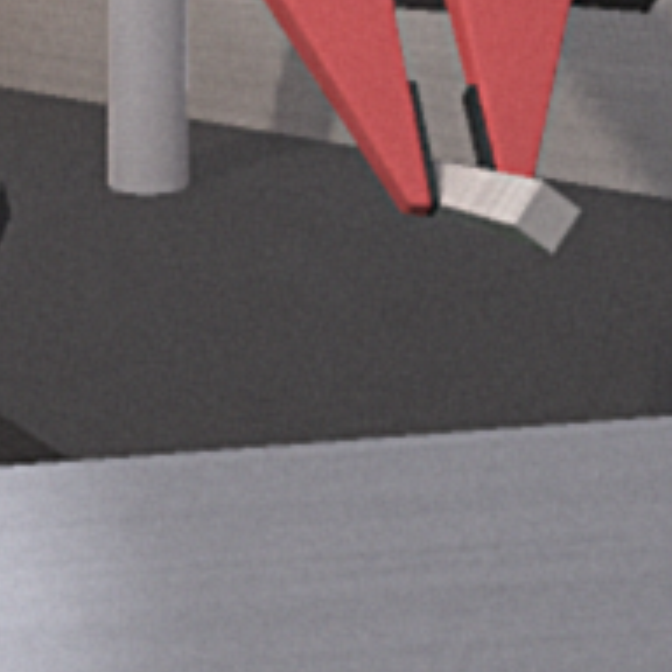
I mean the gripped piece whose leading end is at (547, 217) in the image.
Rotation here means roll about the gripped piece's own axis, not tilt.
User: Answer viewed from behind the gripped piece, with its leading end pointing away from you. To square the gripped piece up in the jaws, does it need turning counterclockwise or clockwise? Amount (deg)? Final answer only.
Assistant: clockwise, 32 deg
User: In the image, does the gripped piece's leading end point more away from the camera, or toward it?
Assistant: toward
